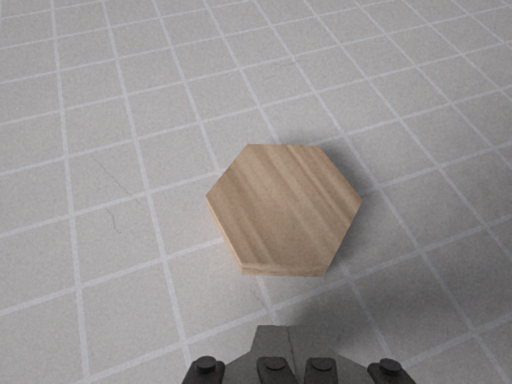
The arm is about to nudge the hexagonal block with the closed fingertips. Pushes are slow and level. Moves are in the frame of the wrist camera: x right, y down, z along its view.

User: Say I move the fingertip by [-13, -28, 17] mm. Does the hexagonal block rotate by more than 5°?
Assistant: Yes.
